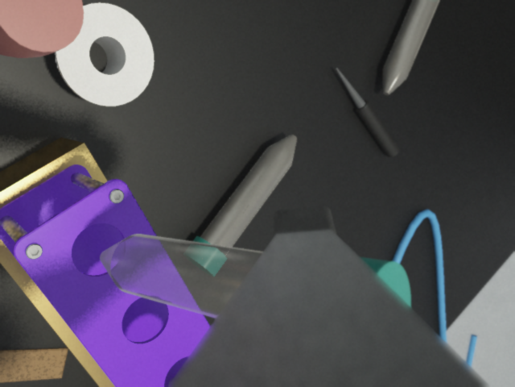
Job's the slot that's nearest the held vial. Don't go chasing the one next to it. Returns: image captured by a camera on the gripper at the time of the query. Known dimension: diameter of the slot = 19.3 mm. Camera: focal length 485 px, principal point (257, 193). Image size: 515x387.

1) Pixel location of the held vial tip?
(106, 257)
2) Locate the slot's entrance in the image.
(99, 250)
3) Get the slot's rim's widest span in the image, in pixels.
57
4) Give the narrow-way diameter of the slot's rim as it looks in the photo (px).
50
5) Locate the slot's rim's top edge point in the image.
(97, 223)
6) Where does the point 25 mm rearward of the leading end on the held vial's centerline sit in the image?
(153, 267)
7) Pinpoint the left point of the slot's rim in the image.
(71, 255)
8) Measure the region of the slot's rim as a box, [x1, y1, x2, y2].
[71, 223, 125, 276]
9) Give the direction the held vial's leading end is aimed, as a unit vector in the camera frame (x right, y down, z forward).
[-0.77, -0.04, 0.64]
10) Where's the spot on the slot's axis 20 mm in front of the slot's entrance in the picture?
(121, 265)
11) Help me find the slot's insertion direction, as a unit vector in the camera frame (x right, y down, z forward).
[-0.60, -0.16, 0.78]
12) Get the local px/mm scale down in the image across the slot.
2.7
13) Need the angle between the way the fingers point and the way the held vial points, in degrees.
55
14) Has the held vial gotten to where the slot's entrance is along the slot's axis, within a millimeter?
No
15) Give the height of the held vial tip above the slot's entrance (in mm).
10
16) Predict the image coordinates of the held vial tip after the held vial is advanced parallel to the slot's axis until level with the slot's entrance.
(95, 249)
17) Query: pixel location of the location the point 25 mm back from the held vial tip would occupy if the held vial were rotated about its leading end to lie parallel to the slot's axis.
(136, 279)
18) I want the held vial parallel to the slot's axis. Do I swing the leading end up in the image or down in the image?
Up
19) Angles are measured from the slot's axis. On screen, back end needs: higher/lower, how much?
Lower, 5°
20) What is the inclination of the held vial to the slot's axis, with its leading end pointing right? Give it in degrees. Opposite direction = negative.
-14
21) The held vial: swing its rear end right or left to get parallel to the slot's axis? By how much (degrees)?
14° left
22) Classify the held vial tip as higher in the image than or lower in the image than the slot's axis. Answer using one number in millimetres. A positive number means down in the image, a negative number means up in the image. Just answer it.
0
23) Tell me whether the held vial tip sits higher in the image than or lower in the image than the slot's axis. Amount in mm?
0 mm
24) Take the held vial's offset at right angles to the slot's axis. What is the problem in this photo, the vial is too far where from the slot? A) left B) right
A
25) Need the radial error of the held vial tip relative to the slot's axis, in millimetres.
1
